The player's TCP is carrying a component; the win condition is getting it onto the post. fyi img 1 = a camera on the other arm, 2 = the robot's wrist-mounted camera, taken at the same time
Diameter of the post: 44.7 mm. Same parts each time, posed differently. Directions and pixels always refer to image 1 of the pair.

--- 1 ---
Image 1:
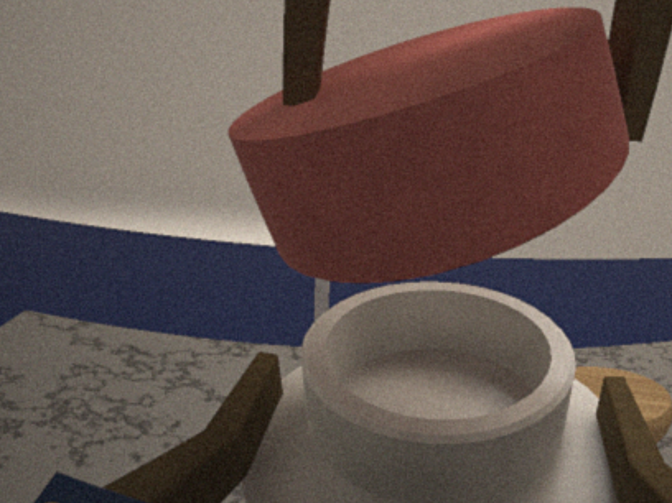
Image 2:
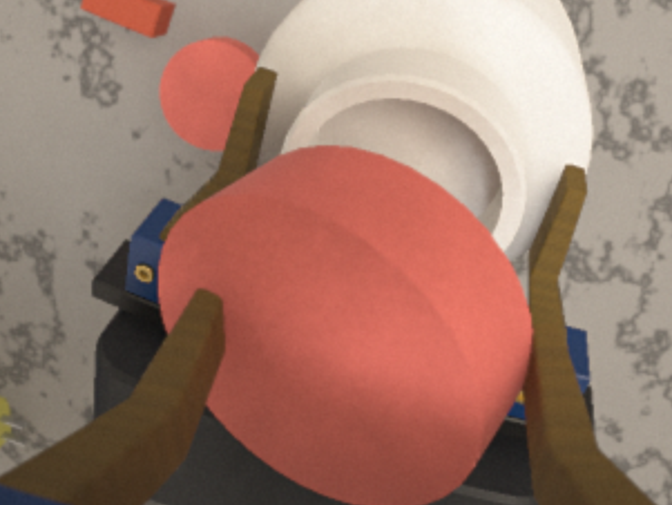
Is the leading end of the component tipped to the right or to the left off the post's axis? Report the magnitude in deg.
20° right
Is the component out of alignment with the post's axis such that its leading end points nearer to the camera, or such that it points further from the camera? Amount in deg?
3° further
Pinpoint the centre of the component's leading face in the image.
(448, 179)

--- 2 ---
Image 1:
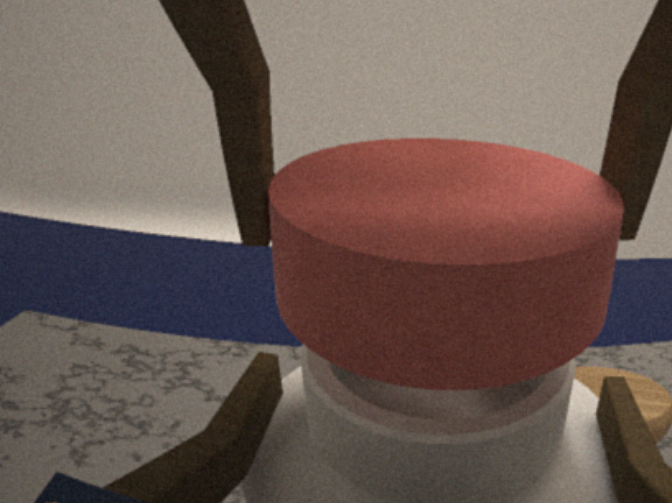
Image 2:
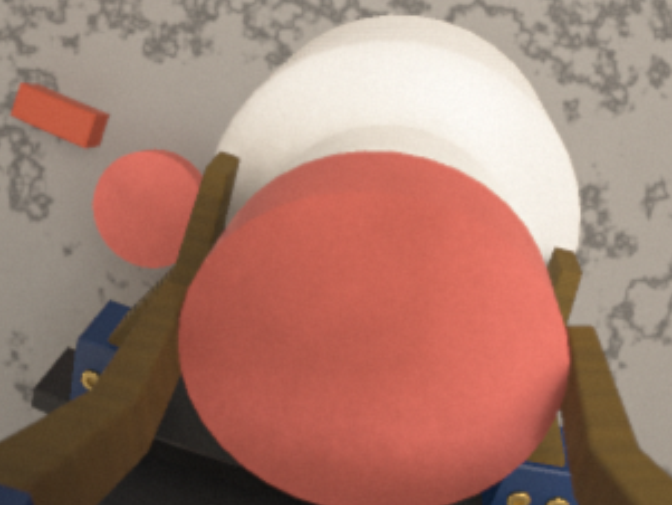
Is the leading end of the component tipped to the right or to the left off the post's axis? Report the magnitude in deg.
0°
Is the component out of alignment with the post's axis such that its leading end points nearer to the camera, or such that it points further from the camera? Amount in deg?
0°
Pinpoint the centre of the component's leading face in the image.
(442, 287)

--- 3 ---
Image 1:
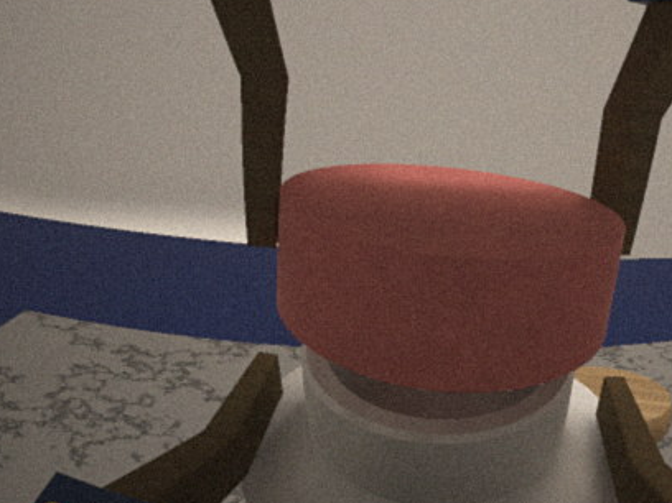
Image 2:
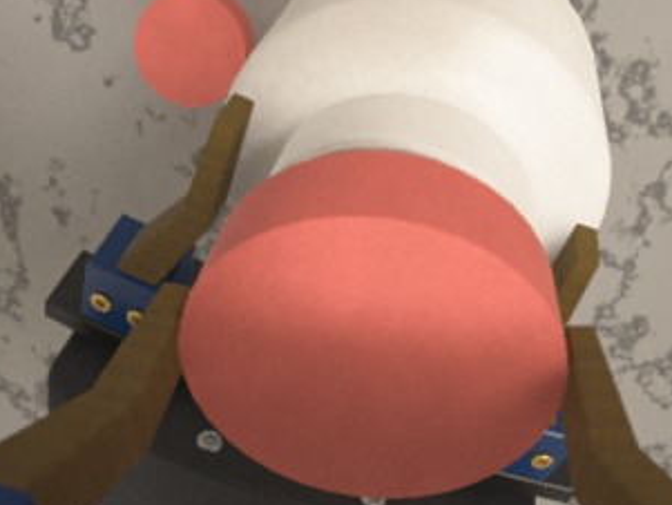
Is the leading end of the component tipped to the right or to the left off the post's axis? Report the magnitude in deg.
3° left
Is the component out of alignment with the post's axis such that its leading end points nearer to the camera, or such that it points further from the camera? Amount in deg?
7° nearer
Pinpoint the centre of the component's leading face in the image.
(442, 305)
